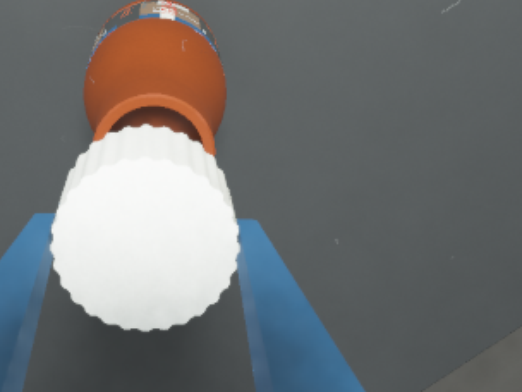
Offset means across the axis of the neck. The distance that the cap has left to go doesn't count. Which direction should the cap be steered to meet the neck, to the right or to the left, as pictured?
It should be steered to the right.
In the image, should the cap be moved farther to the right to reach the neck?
Yes
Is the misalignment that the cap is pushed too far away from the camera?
Yes
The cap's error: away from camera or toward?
Away from the camera.
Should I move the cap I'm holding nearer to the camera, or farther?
I should move it nearer.
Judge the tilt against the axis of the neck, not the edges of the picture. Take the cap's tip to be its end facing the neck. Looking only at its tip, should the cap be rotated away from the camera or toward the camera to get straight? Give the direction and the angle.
Toward the camera, 3.5°
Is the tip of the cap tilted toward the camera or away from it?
away
